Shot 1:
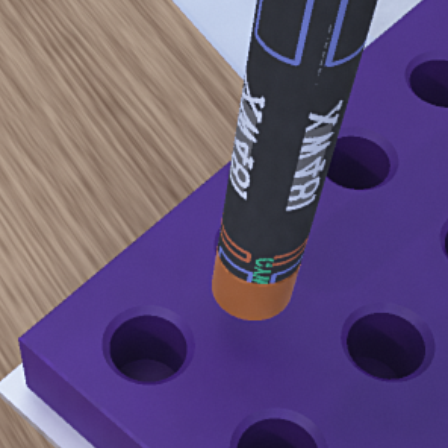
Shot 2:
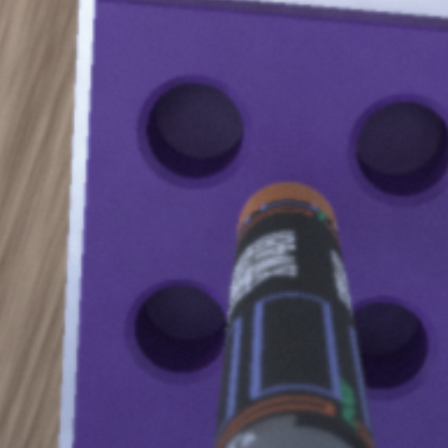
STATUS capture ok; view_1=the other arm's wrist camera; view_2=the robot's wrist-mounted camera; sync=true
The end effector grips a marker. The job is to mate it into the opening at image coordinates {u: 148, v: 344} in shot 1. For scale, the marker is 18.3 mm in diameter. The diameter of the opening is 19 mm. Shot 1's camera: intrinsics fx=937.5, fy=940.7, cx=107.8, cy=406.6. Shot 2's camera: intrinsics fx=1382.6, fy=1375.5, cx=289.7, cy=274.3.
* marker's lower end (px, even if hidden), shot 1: (251, 289)
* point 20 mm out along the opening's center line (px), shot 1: (151, 297)
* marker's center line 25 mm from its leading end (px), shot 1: (267, 218)
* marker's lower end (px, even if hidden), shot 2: (287, 228)
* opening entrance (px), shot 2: (194, 132)
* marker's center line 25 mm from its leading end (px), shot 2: (288, 264)
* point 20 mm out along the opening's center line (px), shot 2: (187, 152)
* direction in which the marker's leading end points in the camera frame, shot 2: [-0.01, -0.27, 0.96]
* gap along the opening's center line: 16.8 mm
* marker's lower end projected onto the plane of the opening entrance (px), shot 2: (287, 208)
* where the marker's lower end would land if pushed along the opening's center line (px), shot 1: (242, 328)
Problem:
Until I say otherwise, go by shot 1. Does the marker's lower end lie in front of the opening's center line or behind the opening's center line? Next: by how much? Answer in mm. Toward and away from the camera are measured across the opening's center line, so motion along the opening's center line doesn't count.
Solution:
7.9 mm behind
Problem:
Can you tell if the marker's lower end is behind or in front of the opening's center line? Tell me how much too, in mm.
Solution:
7.9 mm behind
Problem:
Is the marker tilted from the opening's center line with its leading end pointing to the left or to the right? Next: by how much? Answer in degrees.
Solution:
0°
